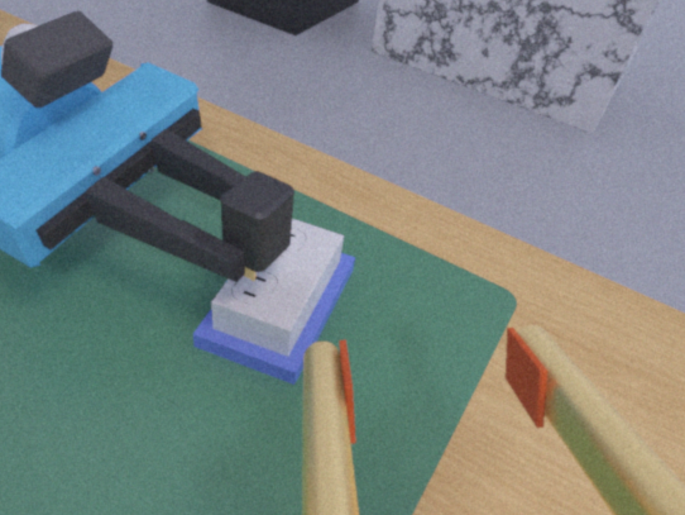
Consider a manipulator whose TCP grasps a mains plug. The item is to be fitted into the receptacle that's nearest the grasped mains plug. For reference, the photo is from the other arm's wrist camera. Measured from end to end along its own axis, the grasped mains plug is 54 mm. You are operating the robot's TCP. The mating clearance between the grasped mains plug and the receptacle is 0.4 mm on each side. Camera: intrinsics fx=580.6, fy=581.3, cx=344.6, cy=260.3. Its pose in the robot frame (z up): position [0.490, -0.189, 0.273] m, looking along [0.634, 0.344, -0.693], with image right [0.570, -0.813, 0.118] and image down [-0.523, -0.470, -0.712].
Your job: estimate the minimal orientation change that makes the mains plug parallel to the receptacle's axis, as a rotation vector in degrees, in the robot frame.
[0, 0, 0]
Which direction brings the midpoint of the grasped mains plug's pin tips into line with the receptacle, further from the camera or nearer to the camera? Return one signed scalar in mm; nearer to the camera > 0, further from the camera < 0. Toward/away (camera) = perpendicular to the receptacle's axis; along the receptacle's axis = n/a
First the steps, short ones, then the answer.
Tip at [256, 271], receptacle at [254, 286]
Gap along the axis ≈ 11.4 mm
Pushed straight in, it lands at [256, 286]
Its miss has a component of 0.4 px further from the camera
Scale that way ≈ 1.33 px/mm
Offset = 0.4 / 1.33 = 0.3 mm
So: 0.3
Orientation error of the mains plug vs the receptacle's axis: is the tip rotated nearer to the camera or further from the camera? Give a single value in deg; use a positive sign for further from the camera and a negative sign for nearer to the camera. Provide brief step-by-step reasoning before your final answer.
If it were straight, the mains plug would be seen about 44° from end-on
It's seen about 44° from end-on
Its back end leans 44 - 44 = 0°
So: 0
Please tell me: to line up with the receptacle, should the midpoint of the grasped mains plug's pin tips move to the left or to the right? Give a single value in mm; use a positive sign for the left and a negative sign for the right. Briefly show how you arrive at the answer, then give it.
Tip at [256, 271], receptacle at [254, 286]
Gap along the axis ≈ 11.4 mm
Pushed straight in, it lands at [256, 286]
Its miss has a component of 1.6 px to the right
Scale that way ≈ 1.84 px/mm
Offset = 1.6 / 1.84 = 0.9 mm
So: 0.9
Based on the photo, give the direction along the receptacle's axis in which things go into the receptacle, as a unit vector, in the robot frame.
[0.00, 0.00, -1.00]
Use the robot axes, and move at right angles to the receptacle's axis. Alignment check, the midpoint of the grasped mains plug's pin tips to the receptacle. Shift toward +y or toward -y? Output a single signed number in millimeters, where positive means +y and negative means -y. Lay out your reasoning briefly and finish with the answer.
Move to the right ≈ -0.9 mm, along [0.65, -0.76, 0.00]
Move further from the camera ≈ -0.3 mm, along [0.76, 0.65, 0.00]
y: -0.9 × -0.76 + -0.3 × 0.65 = 0.5 mm
So: 0.5
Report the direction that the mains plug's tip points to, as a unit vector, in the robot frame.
[0.00, 0.00, -1.00]
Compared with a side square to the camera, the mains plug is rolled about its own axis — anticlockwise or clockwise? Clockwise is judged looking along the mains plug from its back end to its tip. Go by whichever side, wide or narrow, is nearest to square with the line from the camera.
clockwise
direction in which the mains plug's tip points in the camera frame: [-0.12, 0.71, 0.69]
